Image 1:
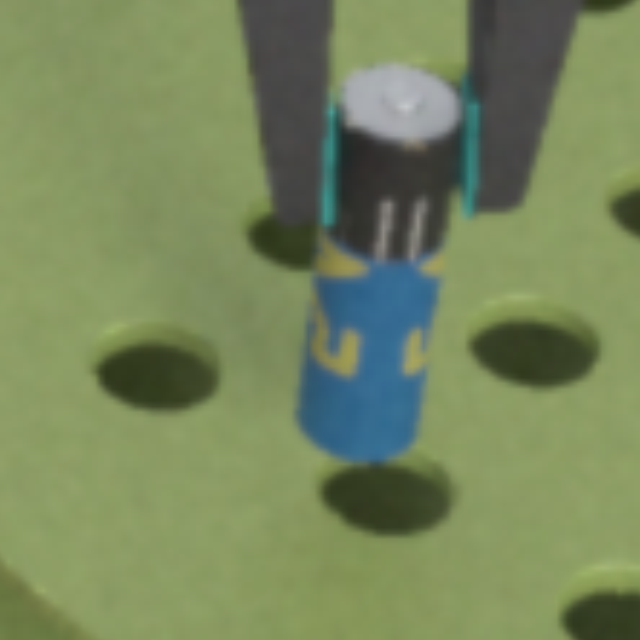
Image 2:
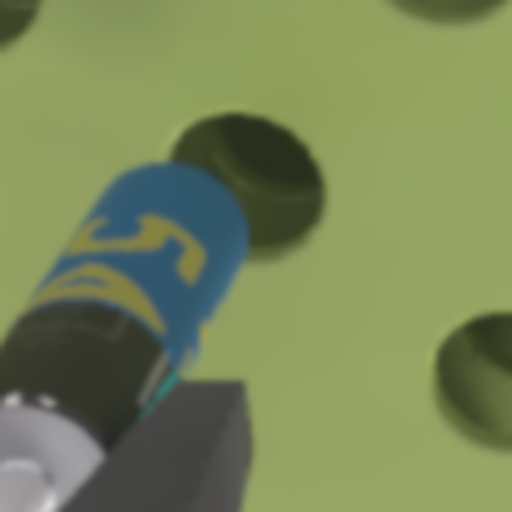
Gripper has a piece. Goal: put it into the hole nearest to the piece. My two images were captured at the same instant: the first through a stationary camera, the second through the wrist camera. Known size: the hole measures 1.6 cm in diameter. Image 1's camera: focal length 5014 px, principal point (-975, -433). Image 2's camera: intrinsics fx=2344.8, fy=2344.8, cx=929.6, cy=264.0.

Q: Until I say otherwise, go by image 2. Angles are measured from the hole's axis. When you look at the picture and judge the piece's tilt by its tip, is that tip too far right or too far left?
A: The tip is too far left.
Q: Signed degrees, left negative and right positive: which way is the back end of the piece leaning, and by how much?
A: +3°
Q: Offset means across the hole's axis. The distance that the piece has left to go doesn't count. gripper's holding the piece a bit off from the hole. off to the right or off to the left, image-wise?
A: to the left
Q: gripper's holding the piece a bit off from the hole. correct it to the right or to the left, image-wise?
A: to the right
